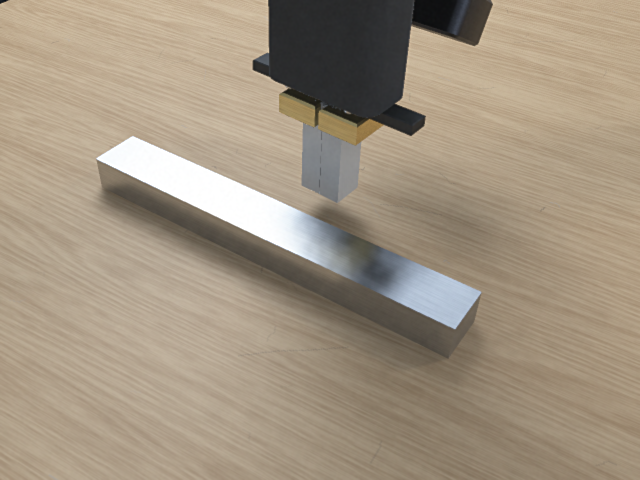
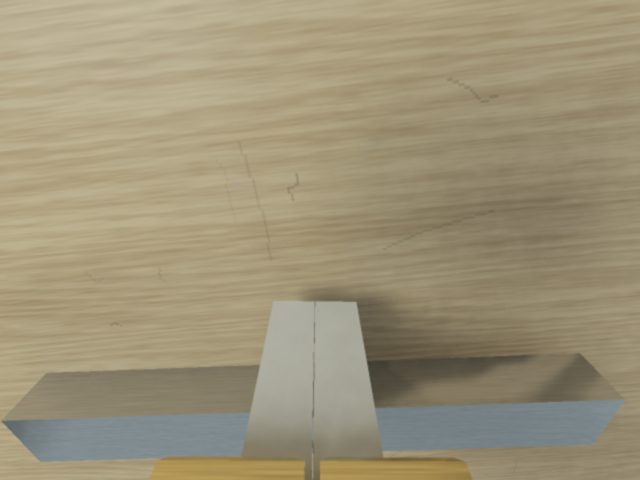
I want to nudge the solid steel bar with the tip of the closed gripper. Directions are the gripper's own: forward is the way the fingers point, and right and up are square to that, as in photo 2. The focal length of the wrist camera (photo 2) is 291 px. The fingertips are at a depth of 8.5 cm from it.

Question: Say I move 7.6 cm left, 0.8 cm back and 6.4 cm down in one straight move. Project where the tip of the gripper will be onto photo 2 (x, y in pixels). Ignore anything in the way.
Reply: [106, 465]

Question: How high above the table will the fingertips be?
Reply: 2.0 cm

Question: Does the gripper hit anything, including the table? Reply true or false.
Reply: true

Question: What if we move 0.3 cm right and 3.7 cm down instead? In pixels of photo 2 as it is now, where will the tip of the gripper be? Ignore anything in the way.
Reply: [321, 400]

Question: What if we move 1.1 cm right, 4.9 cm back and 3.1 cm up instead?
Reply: [424, 457]

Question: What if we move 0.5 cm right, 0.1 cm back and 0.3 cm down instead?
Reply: [330, 332]
